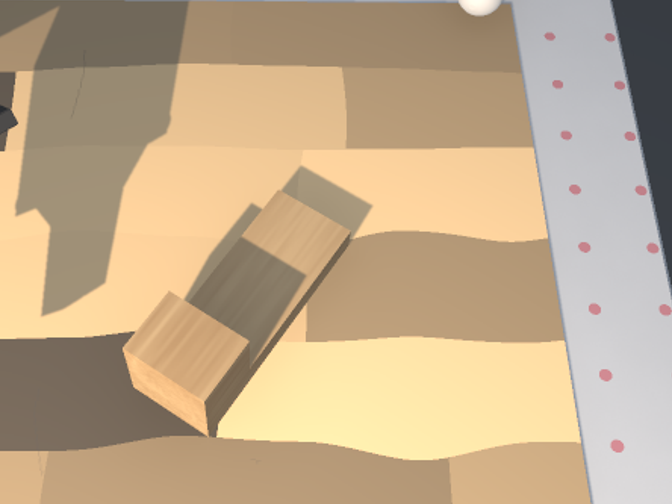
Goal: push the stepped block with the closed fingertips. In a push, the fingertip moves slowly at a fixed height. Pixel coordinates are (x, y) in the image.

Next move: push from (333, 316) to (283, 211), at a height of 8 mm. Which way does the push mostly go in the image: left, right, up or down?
up

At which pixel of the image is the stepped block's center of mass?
(225, 324)

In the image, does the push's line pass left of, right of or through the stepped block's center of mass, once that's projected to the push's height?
Right of it

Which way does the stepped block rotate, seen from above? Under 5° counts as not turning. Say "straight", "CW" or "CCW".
CCW
